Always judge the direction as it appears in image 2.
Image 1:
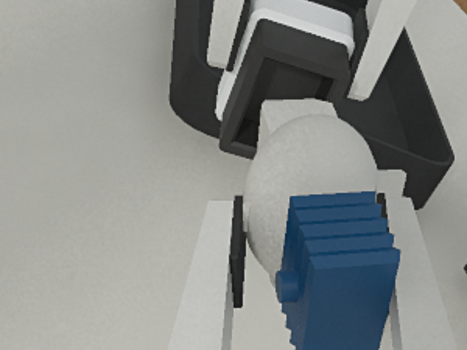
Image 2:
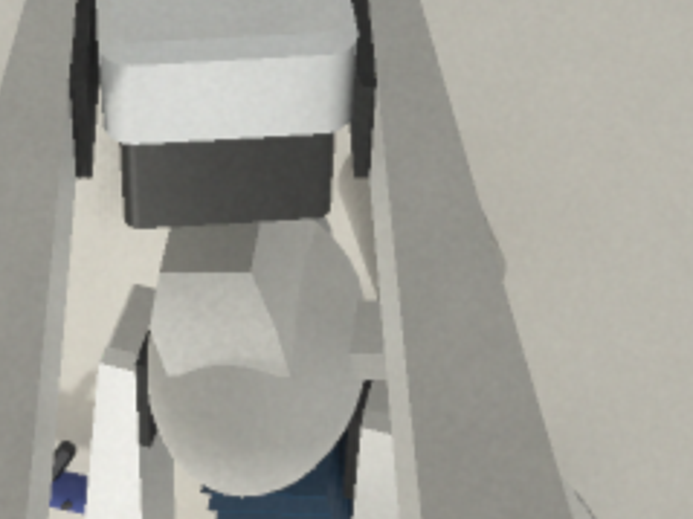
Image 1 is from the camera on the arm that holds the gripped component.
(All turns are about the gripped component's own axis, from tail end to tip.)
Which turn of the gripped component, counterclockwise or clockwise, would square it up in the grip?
Clockwise

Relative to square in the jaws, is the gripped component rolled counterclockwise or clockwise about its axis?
Counterclockwise

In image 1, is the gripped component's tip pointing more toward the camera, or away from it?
Away
